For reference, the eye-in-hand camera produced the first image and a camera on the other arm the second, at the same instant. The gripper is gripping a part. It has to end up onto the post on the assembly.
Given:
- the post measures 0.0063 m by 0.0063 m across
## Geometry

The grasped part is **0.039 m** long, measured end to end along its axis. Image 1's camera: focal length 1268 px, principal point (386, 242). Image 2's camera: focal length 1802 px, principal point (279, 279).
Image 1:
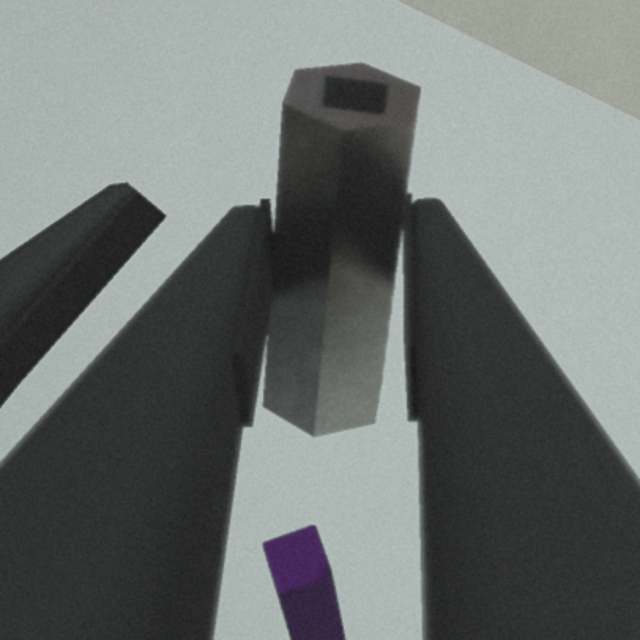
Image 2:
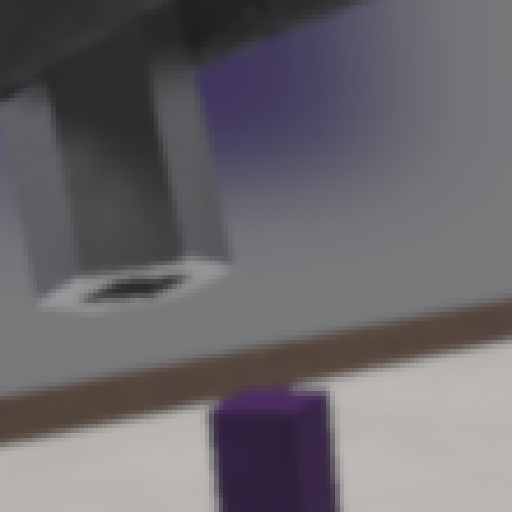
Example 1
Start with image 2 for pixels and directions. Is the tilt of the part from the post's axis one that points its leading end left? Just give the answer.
no
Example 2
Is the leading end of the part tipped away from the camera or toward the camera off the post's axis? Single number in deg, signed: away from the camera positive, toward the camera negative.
-20
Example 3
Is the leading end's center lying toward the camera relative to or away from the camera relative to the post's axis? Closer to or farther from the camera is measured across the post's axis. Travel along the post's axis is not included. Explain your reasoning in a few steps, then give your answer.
Image 2: leading end at (136, 288), post at (269, 400)
Image 1: leading end at (323, 396), post at (296, 558)
Let g be the gap along the axis, d the offset away from image 2's camera, and s the offset to the right in image 2
s ≈ -8.4 mm
In image 2 it looks 9.1 mm out along the axis: 0.97 g + 0.22 d + 0.01 s = 9.1
In image 1 it looks 7.4 mm across the axis (right is positive): 0.82 d + 0.57 s = 7.4
Solving: g = 6.1 mm, d = 14.9 mm
So: away
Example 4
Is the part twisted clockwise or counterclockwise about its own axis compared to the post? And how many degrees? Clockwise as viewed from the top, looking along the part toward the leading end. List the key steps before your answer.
Across its leading end, its midline runs from (59, 293) to (208, 283)
Matched to the post, that would run from (85, 282) to (182, 293)
So it's rolled about 26° clockwise
So: clockwise, 26°
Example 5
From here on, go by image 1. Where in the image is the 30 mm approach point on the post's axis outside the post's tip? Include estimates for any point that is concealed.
(263, 425)
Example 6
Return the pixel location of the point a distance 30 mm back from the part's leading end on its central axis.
(345, 170)
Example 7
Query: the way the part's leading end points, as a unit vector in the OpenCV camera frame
[-0.10, 0.83, 0.55]
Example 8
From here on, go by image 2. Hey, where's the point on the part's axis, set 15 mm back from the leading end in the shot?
(99, 96)
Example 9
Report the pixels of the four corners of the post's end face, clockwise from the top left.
(204, 410), (249, 387), (332, 389), (290, 413)
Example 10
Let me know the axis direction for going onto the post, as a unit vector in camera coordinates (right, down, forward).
[0.09, 0.98, 0.16]
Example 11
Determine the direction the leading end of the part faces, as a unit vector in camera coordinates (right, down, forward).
[0.20, 0.96, -0.19]
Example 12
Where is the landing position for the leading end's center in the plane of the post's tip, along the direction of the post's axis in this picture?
(144, 367)
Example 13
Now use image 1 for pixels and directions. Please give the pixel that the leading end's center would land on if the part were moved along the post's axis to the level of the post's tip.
(327, 421)
